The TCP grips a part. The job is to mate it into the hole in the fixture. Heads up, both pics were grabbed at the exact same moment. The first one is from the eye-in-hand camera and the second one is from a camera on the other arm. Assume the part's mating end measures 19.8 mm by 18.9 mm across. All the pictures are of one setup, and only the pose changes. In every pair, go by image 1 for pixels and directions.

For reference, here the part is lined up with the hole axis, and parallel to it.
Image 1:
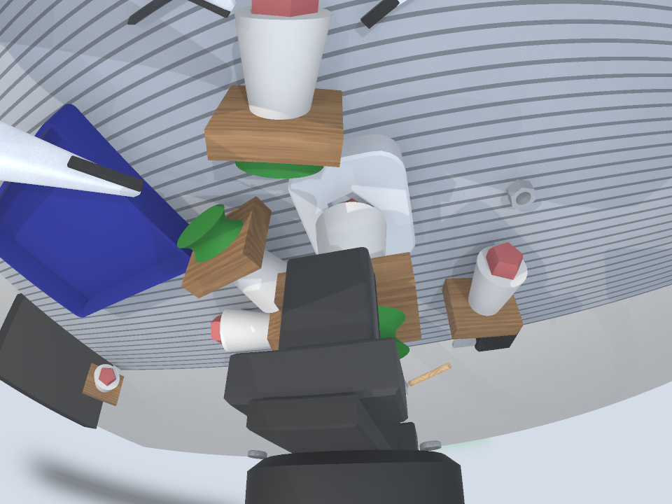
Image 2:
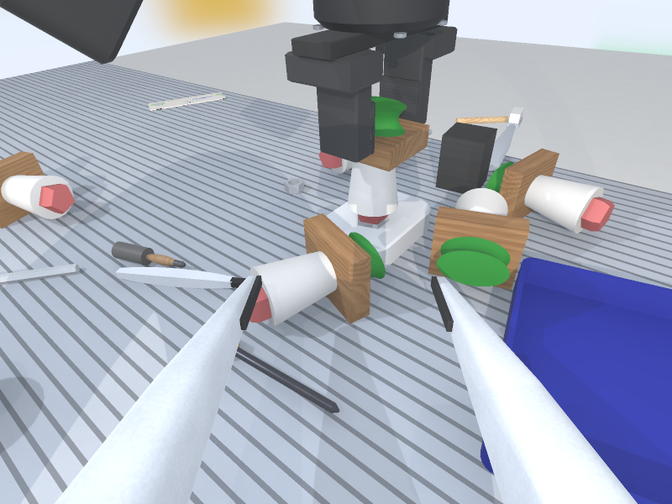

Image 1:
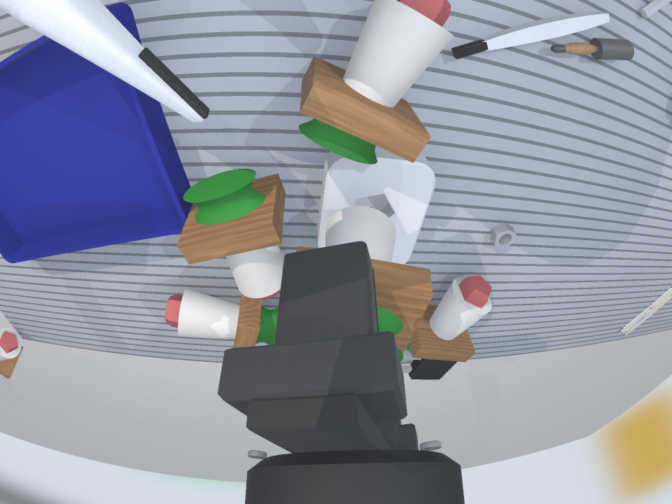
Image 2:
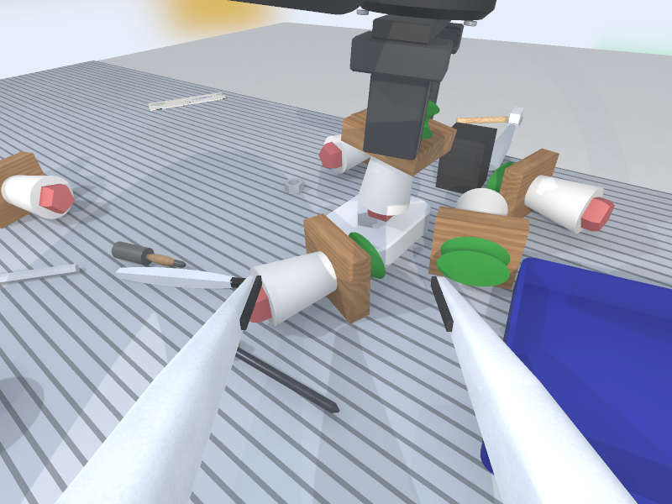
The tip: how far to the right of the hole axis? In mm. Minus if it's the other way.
-5
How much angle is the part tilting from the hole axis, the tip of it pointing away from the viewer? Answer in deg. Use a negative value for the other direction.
3
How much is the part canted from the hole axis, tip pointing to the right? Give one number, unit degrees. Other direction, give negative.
9
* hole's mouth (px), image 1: x=372, y=211
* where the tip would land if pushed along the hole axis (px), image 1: x=360, y=211
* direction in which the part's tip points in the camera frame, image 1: [0.11, -0.67, 0.74]

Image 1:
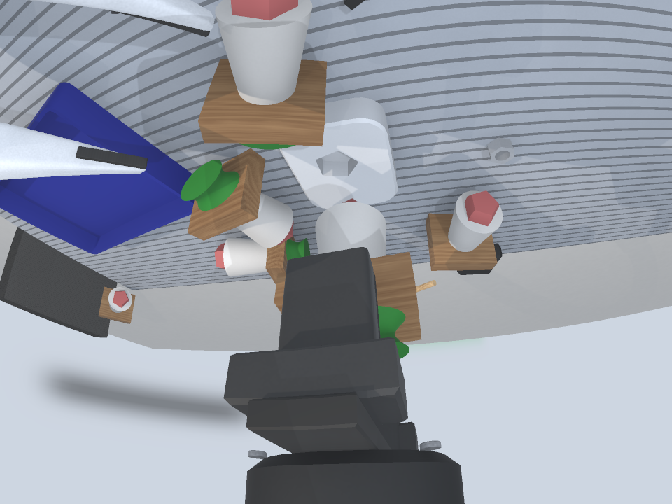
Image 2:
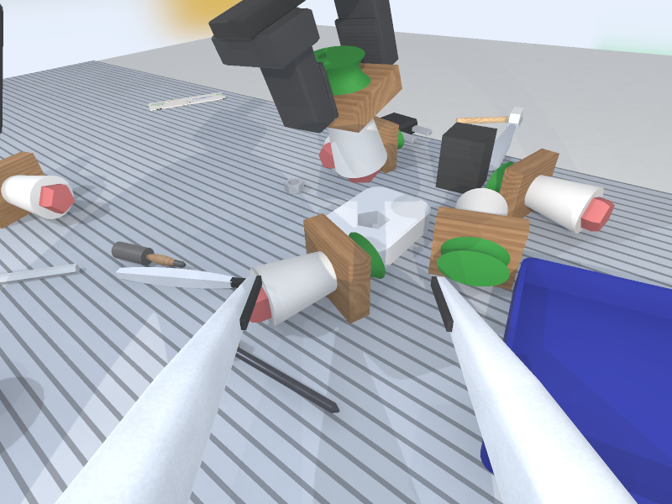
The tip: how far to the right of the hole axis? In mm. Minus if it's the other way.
6
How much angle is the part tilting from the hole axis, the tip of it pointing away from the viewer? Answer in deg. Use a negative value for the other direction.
17
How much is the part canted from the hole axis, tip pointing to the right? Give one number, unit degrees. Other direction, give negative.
-1
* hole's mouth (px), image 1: x=336, y=165
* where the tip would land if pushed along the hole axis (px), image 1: x=349, y=163
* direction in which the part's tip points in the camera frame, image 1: [0.00, -0.74, 0.67]

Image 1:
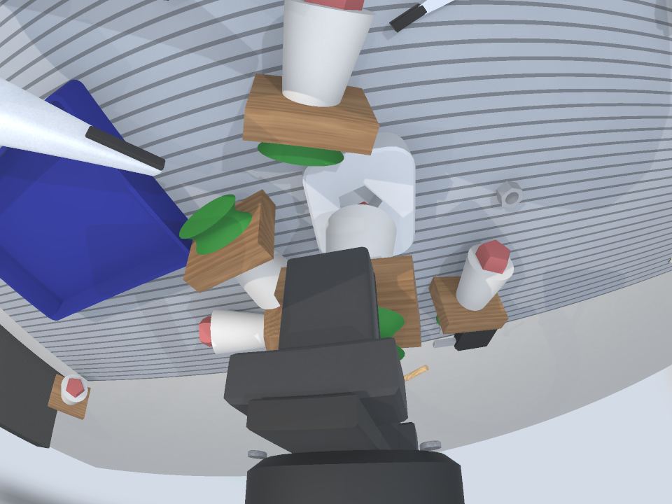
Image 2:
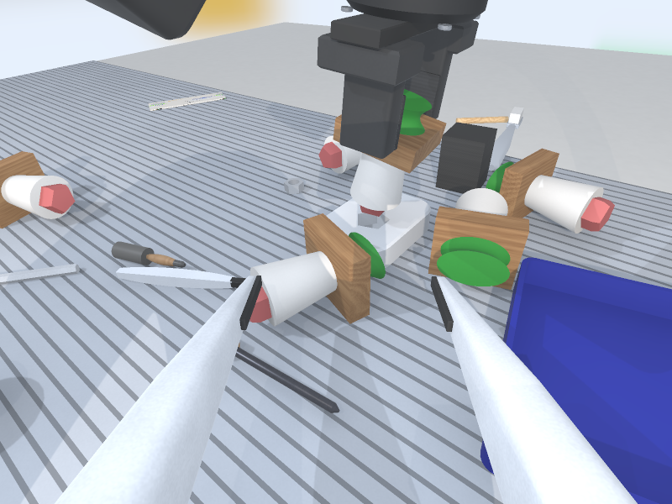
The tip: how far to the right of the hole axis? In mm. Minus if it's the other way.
0
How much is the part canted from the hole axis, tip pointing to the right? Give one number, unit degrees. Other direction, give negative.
11
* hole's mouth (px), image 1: x=359, y=204
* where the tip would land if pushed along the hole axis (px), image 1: x=359, y=205
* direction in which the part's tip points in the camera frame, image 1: [0.10, -0.72, 0.69]
